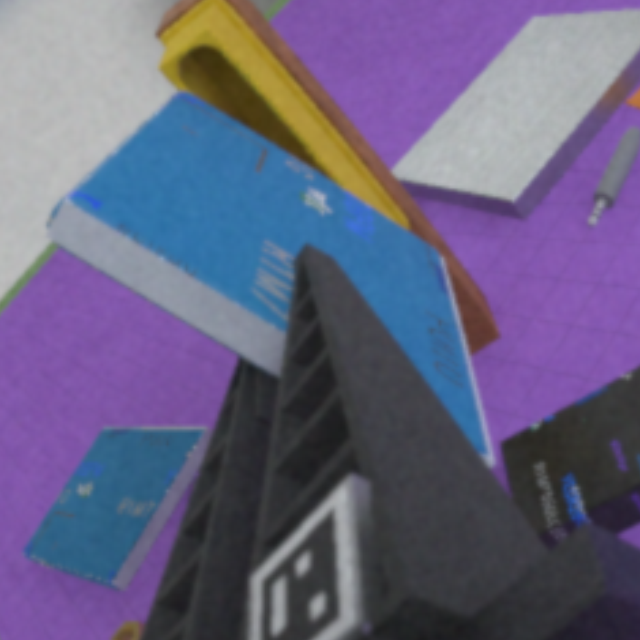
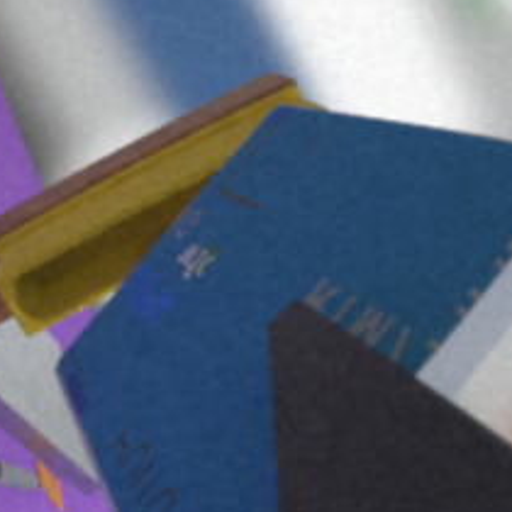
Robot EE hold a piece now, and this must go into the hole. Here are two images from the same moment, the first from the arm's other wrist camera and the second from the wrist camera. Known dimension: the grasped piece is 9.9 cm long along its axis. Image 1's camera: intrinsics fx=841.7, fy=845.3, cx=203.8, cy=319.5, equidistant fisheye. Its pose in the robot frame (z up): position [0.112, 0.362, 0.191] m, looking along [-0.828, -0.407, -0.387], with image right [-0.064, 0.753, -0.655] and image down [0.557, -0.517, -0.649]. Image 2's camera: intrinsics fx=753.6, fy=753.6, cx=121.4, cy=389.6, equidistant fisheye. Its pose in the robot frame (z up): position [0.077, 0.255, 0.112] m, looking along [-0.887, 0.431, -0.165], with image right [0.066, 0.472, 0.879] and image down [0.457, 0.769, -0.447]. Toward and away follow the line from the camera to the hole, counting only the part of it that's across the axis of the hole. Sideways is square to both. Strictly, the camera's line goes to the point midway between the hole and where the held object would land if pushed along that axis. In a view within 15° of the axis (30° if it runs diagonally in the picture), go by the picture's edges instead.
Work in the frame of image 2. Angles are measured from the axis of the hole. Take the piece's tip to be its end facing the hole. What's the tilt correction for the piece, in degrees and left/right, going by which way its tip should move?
10.0° right
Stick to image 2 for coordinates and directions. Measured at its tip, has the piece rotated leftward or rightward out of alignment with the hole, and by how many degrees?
Leftward, 10.0°
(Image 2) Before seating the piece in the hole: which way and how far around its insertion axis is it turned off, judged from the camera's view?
counterclockwise 19.8°
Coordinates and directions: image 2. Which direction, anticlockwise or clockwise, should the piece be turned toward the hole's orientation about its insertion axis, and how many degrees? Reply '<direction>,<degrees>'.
clockwise,19.8
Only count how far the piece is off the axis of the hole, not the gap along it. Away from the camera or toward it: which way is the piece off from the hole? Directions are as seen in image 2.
away
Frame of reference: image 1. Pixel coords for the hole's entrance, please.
(295, 175)
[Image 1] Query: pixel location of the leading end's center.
(306, 183)
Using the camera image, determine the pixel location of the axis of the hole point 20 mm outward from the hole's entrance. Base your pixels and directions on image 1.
(297, 207)
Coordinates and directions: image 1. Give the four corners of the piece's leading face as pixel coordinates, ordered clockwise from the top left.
(180, 90), (439, 255), (424, 275), (167, 113)
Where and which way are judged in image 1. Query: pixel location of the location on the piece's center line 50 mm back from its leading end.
(295, 248)
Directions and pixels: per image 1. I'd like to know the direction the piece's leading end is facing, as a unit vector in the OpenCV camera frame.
[0.16, -0.43, 0.89]
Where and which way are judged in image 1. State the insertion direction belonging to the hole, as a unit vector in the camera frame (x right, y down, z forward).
[0.06, -0.56, 0.83]
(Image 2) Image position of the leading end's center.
(178, 242)
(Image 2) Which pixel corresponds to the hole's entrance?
(174, 223)
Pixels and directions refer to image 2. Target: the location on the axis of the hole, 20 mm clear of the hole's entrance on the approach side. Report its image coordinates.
(186, 245)
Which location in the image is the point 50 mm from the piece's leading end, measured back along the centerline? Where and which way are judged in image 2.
(261, 302)
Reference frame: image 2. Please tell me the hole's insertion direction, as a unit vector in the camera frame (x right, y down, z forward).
[-0.07, -0.46, 0.89]
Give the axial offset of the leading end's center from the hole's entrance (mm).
7 mm
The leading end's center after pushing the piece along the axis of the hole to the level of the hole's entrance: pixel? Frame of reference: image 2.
(174, 234)
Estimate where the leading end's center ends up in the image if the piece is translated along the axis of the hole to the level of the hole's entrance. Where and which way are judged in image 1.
(305, 173)
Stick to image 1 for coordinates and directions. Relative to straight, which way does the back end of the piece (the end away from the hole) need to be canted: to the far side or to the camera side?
Far side
